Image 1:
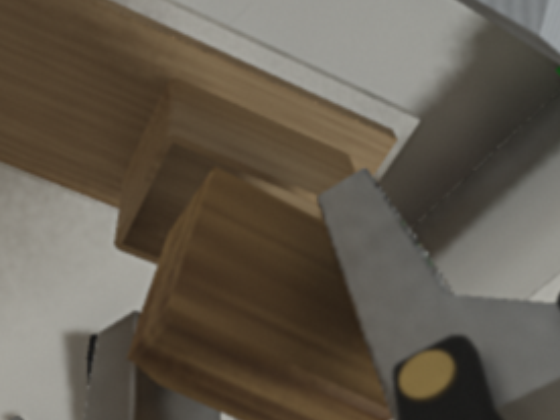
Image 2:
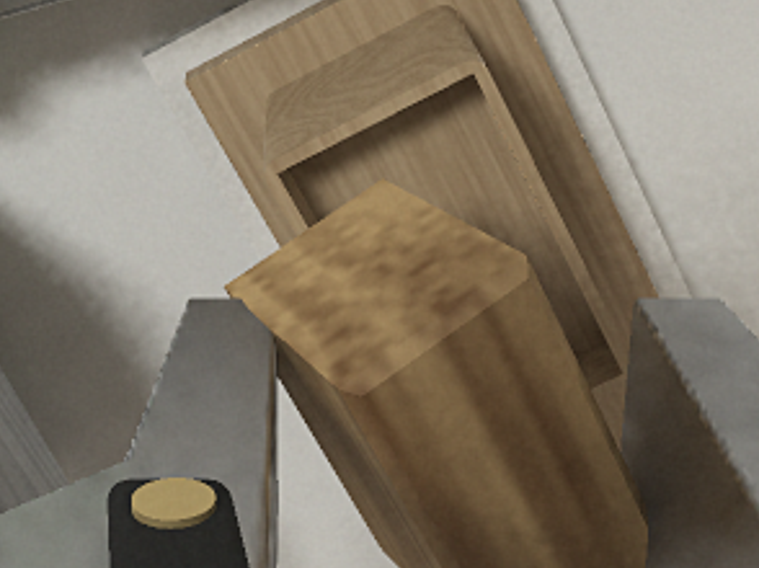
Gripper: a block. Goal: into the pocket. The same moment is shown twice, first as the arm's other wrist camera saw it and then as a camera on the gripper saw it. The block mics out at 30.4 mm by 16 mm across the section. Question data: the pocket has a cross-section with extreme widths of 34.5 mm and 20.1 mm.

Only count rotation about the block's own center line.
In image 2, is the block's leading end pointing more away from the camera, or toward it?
Away
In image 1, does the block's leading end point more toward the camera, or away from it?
Away
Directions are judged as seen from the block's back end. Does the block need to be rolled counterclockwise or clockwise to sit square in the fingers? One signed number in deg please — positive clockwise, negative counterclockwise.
28.6
